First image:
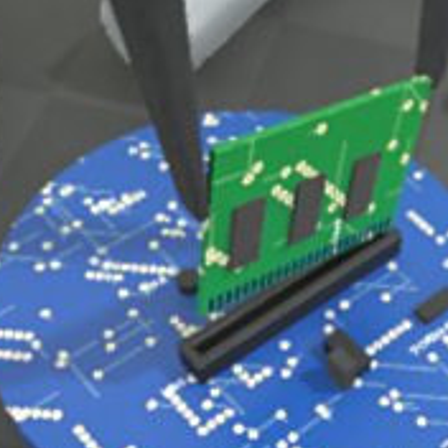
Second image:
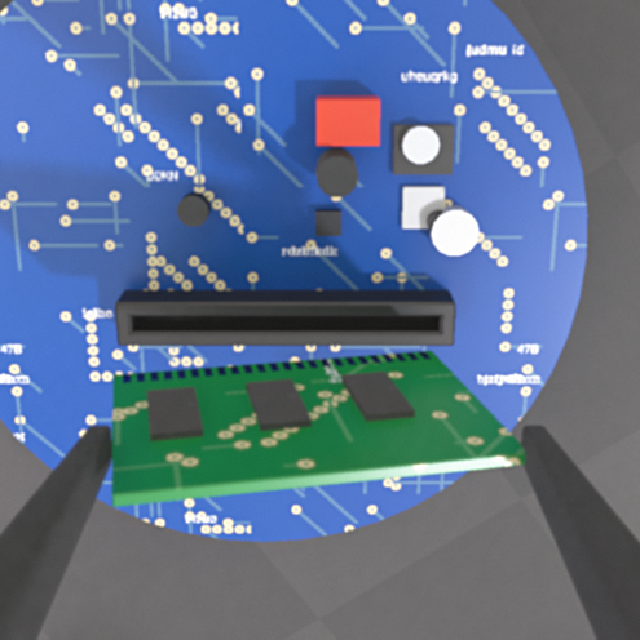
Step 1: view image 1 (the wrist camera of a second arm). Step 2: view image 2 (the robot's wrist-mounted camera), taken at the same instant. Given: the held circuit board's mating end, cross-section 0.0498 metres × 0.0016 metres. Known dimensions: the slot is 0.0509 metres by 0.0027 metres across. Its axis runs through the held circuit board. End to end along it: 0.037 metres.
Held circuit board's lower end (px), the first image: (301, 267)
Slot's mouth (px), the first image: (295, 285)
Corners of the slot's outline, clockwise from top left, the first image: (193, 344), (380, 225), (388, 232), (201, 353)
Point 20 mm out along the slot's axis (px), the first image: (294, 223)
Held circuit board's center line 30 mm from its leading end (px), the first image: (324, 144)
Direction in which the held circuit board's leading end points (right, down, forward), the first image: [-0.23, 0.63, 0.74]
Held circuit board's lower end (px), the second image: (277, 366)
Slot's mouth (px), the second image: (285, 324)
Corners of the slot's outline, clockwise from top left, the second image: (130, 317), (440, 317), (439, 332), (131, 332)
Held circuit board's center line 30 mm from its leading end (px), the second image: (317, 451)
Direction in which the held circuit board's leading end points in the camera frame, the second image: [-0.20, -0.28, 0.94]
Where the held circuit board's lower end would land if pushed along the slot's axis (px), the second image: (280, 342)
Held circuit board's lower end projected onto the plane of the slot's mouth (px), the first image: (301, 297)
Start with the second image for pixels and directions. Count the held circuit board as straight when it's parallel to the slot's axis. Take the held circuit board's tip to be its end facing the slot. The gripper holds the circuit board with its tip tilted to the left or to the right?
The tip is tilted to the left.
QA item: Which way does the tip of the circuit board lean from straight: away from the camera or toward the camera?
The tip leans 3° away from the camera.
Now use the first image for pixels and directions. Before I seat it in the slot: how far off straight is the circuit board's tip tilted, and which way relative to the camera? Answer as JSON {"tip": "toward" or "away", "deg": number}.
{"tip": "toward", "deg": 9}
